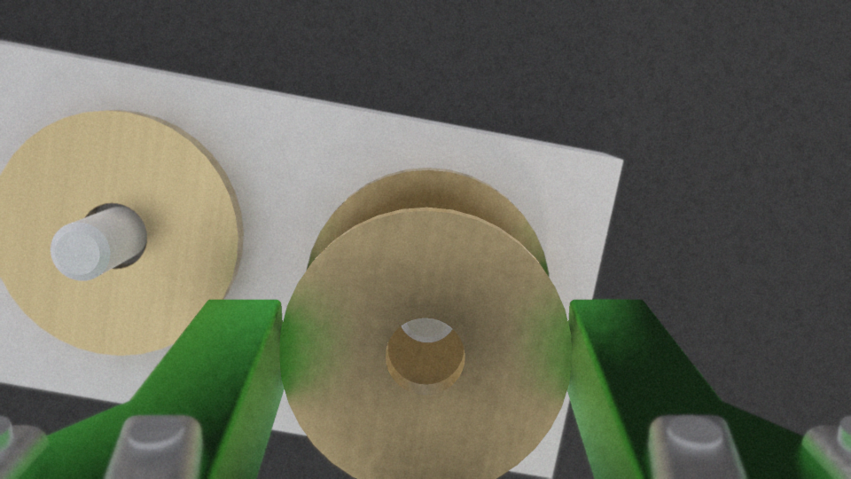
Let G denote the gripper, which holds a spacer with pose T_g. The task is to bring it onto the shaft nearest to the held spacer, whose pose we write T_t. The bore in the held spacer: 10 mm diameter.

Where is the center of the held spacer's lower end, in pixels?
(425, 347)
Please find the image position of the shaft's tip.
(427, 316)
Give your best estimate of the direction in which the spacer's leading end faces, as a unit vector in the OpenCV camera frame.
[0.02, -0.14, 0.99]
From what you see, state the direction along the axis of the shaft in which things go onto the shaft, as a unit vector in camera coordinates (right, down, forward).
[0.00, -0.17, 0.99]
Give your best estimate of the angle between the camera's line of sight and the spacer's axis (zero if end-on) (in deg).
15
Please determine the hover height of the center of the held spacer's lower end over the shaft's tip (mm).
4.0
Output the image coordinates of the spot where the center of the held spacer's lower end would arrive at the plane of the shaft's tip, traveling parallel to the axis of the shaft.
(425, 338)
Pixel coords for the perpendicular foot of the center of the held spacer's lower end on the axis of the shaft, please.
(427, 324)
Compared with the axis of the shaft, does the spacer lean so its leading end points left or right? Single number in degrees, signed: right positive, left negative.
1
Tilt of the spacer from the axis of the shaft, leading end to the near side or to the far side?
far side
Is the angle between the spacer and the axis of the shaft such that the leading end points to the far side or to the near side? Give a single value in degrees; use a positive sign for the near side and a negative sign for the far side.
-2
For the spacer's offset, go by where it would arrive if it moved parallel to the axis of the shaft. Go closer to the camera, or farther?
Closer.
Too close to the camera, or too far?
Too far.
